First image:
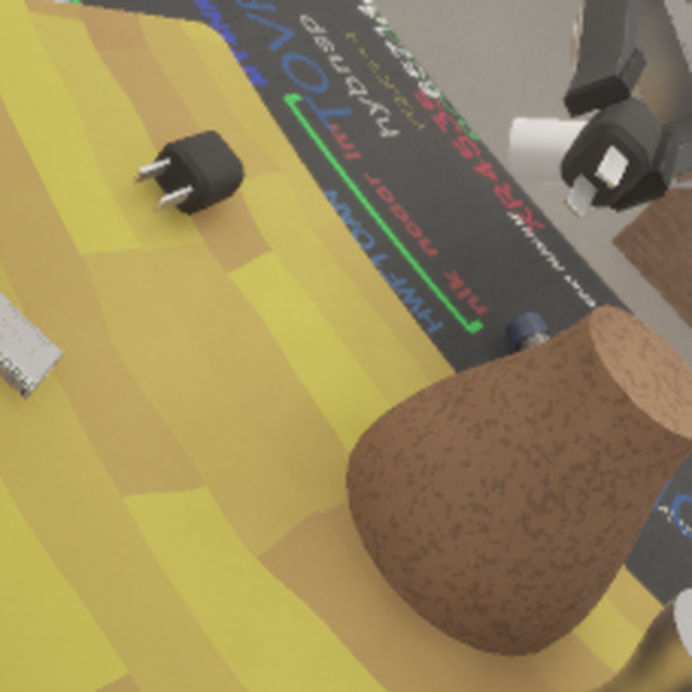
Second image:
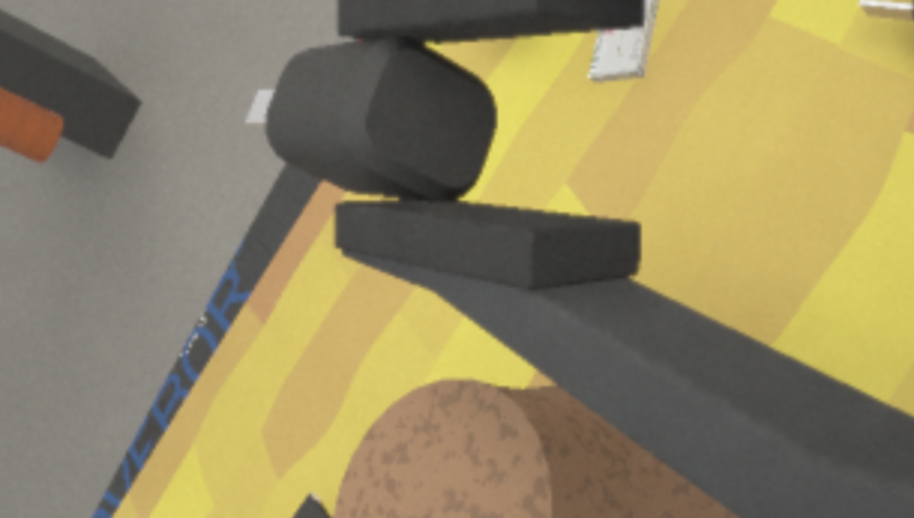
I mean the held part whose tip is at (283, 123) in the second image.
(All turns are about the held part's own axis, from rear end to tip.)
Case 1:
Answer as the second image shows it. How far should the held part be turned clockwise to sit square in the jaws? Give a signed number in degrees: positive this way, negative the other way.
-24

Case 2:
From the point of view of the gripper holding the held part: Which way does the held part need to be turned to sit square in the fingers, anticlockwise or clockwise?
Anticlockwise

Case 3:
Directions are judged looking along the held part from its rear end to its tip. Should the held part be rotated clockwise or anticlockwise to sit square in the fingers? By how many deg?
Anticlockwise, 24 degrees

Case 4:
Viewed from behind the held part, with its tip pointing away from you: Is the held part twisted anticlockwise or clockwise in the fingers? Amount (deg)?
Clockwise, 24 degrees
